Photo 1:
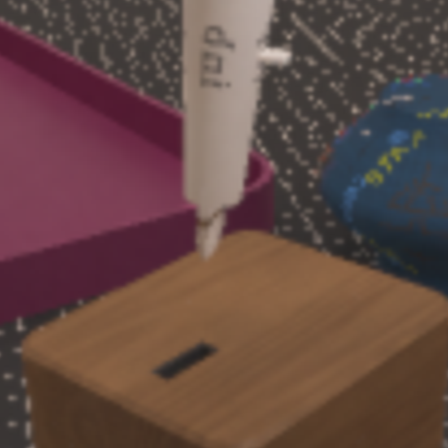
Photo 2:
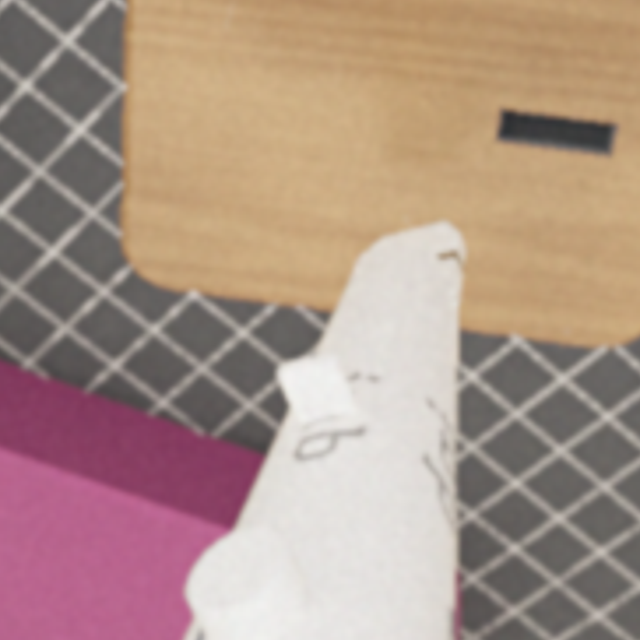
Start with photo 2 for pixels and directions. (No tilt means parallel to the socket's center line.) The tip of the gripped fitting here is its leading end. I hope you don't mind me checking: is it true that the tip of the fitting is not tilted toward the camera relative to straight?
Yes
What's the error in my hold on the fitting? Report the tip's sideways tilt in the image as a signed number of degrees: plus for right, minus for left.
3°
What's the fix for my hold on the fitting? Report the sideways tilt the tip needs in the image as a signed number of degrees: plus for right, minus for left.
-3°
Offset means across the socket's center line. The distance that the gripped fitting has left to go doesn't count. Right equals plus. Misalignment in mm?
-13.4 mm
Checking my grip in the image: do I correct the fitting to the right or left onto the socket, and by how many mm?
Right, 13.4 mm
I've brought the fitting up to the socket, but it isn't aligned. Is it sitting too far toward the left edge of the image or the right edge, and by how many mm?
The left edge, 13.4 mm
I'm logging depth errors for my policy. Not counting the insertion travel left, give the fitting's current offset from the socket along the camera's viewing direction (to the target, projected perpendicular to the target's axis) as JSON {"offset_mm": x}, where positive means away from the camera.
{"offset_mm": 4.6}
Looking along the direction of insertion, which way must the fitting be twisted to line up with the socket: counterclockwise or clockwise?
clockwise
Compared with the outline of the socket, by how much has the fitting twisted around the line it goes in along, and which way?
Anticlockwise, 26°.
